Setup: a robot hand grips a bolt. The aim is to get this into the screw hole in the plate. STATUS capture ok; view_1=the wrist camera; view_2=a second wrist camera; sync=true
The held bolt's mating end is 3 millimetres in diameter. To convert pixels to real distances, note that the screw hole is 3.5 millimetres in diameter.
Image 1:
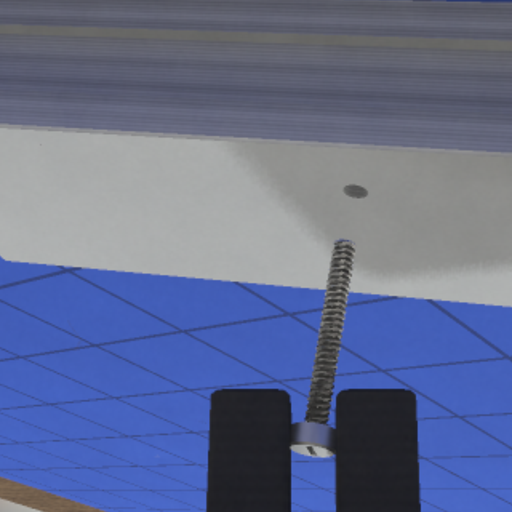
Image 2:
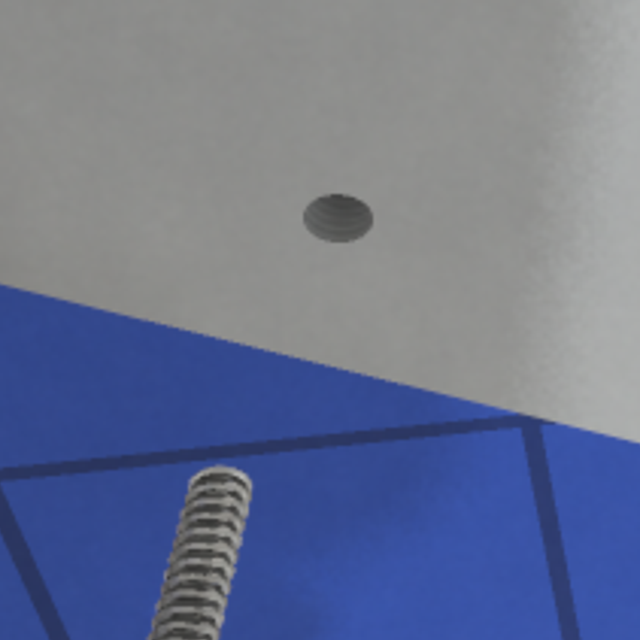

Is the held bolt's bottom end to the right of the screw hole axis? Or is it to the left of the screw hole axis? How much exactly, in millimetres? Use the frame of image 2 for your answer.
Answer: 2.9 mm left
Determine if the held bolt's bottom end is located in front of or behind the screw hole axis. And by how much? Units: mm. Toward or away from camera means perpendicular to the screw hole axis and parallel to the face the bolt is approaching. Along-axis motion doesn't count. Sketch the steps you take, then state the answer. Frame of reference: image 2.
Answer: Image 2: tip at (222, 483), screw hole at (338, 218)
Image 1: tip at (345, 243), screw hole at (355, 191)
Let g be the gap along the axis, d the offset away from image 2's camera, and s the offset to the right in image 2
s ≈ -2.9 mm
In image 2 it looks 12.9 mm out along the axis: 0.72 g + 0.69 d + 0.01 s = 12.9
In image 1 it looks 6.6 mm out along the axis: 0.87 g - 0.44 d + 0.2 s = 6.6
Solving: g = 11.6 mm, d = 6.6 mm
Answer: 6.6 mm behind
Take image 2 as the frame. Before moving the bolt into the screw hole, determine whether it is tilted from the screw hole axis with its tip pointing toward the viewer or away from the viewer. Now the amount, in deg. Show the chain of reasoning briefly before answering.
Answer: If it were straight, the bolt would be seen about 53° from end-on
It's seen about 53° from end-on
Its rear end leans 53 - 53 = 0°
Answer: 0°
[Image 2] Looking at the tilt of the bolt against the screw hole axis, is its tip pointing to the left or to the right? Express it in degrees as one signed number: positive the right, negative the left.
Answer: 1
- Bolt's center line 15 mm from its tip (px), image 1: (327, 354)
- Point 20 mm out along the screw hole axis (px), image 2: (274, 558)
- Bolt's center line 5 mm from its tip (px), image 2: (199, 574)
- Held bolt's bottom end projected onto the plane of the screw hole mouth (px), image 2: (263, 298)
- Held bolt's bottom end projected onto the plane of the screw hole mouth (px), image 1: (359, 164)
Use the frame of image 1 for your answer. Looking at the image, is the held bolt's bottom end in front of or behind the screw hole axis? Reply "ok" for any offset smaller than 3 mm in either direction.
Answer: In front
